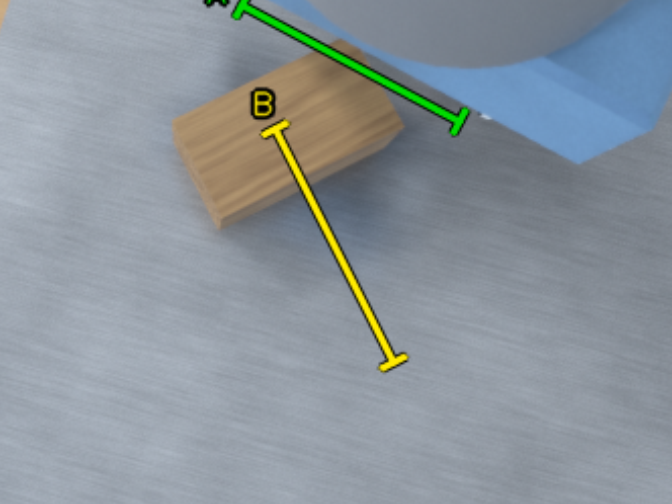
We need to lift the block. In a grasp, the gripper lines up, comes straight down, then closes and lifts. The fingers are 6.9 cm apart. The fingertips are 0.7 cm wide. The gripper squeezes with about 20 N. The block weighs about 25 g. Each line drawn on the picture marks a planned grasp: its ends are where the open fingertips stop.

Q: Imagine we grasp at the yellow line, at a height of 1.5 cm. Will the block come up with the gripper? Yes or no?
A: No
